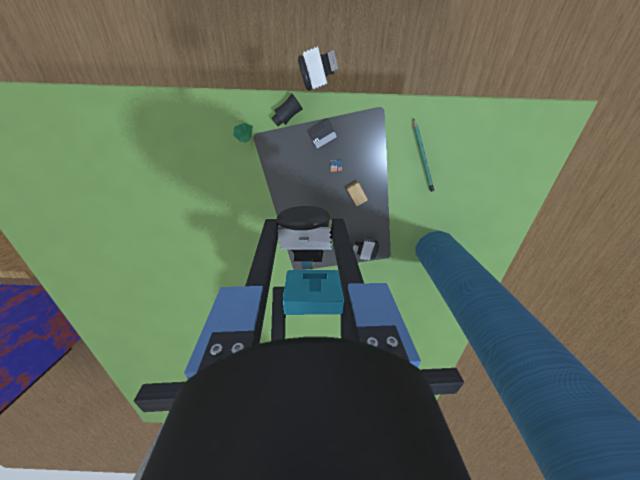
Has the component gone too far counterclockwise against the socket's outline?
No
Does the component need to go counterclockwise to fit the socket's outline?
Yes
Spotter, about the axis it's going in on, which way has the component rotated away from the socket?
Clockwise
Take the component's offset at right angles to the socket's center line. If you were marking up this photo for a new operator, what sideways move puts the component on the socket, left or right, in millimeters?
Right, 5.3 mm
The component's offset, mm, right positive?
-5.3 mm
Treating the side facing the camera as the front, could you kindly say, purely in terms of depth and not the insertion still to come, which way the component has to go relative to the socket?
Toward the front
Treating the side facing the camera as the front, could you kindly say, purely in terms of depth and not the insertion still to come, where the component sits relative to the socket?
Behind it
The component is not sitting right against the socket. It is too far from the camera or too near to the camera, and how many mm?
Too far from the camera, by 12.1 mm.
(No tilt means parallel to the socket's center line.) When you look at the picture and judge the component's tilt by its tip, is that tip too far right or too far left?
The tip is too far right.
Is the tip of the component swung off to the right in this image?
Yes.
